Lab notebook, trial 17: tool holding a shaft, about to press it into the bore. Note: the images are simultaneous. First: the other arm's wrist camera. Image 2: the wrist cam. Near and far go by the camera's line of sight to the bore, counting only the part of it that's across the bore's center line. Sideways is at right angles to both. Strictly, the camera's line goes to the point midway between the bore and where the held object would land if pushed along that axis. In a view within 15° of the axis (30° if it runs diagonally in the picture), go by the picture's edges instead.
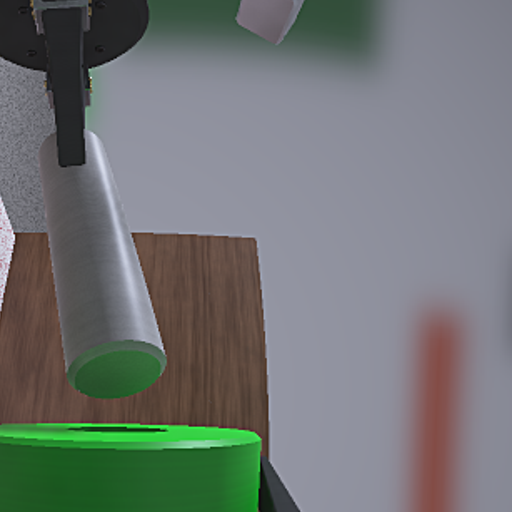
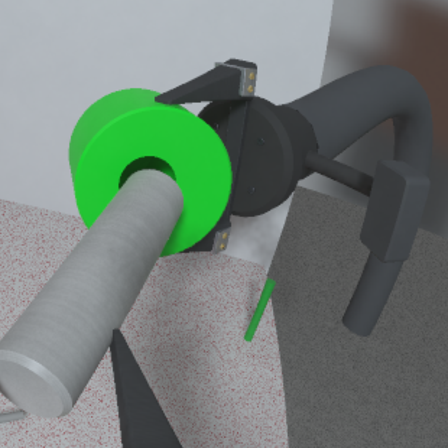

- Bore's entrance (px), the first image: [117, 429]
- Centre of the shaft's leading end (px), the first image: [118, 376]
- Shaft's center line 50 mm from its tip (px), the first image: [93, 256]
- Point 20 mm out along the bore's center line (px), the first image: [118, 360]
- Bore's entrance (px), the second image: [147, 184]
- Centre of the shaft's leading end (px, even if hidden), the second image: [154, 196]
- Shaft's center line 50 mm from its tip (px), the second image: [115, 257]
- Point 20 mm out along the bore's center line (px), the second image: [156, 200]
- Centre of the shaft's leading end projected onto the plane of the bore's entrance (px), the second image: [147, 184]
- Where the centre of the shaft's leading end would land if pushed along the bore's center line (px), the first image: [117, 429]
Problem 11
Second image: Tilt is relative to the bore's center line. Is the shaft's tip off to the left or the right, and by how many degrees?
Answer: The right, 30°
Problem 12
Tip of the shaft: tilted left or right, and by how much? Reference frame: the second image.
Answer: Right by 30°
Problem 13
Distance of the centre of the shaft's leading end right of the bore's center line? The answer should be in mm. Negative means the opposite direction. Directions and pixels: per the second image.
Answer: 0.0
